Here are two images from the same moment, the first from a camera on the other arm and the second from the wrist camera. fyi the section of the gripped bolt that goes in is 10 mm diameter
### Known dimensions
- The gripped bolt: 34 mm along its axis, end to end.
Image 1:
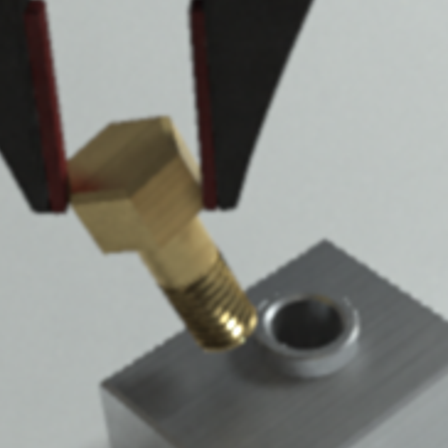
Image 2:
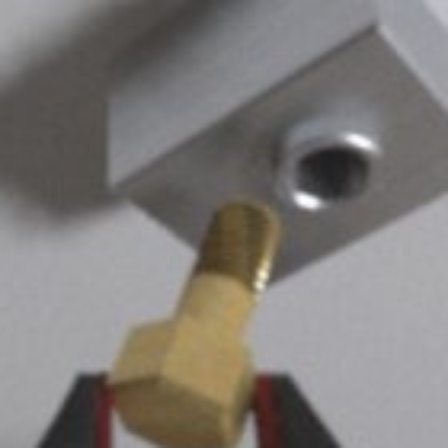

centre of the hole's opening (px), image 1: (305,321)
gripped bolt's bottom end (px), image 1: (226,328)
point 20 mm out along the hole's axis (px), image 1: (302,218)
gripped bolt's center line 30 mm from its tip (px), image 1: (130,176)
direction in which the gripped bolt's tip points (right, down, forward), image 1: [0.33, 0.64, 0.69]
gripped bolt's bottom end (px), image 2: (248,223)
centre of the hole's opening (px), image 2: (329,177)
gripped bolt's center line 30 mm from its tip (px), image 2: (180,397)
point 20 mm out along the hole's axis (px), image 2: (350,292)
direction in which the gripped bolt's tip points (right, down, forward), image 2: [0.38, -0.73, 0.57]
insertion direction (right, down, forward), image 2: [0.03, -0.77, 0.63]
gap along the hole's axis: 4 mm
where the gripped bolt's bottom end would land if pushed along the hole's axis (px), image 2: (245,201)
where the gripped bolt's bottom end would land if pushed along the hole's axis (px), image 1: (228,347)
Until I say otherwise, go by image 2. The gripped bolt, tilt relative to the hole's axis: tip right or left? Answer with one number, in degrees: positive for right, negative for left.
+20
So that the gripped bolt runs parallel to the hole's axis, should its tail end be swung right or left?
right
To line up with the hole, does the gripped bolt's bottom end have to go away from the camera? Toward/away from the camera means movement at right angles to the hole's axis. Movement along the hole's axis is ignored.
no
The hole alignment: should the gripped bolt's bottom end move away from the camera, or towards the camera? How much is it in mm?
towards, 2 mm
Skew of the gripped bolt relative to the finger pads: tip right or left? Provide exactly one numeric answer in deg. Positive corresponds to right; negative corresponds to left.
+21
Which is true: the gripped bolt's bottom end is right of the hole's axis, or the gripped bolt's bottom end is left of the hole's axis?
left
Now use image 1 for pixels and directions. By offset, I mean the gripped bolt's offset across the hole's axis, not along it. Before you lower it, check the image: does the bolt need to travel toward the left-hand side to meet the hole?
No
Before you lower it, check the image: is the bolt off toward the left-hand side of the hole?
Yes
